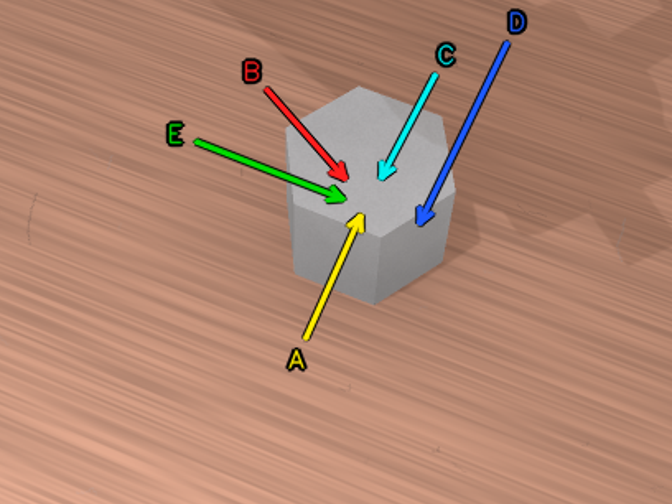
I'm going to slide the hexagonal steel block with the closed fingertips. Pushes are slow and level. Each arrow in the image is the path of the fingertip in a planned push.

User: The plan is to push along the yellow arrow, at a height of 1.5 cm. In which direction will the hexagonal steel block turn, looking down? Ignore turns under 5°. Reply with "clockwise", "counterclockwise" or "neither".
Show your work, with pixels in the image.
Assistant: The push goes from [305, 338] to [360, 216].
In the image, it goes mostly up.
The center of mass is at [366, 197]. Projected to the push's height, it's at [365, 203].
The push's line passes through the center of mass.
Pushing up, through the center of mass, slides it with almost no turn.
Answer: neither
